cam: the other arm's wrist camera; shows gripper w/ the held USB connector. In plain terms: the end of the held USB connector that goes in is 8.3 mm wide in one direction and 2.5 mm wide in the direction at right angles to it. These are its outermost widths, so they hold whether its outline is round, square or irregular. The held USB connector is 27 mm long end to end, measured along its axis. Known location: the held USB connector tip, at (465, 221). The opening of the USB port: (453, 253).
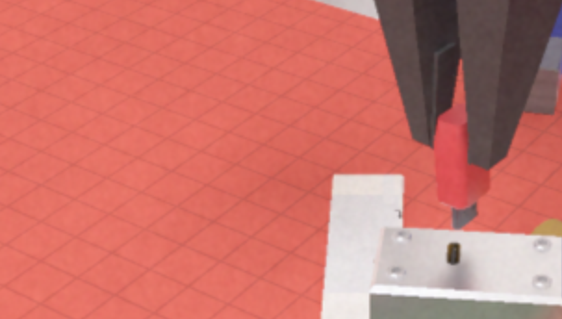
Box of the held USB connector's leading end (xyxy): [452, 213, 478, 230]
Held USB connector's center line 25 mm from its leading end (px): (460, 121)
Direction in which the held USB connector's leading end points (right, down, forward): [0.10, 0.76, 0.64]
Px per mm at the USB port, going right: 4.4
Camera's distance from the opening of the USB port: 28.4 cm
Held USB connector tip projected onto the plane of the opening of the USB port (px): (463, 243)
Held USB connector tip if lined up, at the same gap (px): (454, 231)
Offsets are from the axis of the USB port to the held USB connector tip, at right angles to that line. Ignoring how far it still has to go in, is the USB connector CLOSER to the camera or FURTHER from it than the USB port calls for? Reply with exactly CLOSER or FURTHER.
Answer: FURTHER
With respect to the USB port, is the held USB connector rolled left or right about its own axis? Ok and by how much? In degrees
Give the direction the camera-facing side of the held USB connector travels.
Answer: Left, 33°
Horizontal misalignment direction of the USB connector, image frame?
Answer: right
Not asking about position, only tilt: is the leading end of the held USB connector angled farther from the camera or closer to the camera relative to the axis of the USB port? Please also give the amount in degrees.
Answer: Closer, 2°
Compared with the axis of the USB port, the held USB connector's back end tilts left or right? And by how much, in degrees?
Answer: Left, 5°
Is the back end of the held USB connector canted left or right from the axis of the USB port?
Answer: Left
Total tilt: 6°
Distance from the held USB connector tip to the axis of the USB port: 5 mm
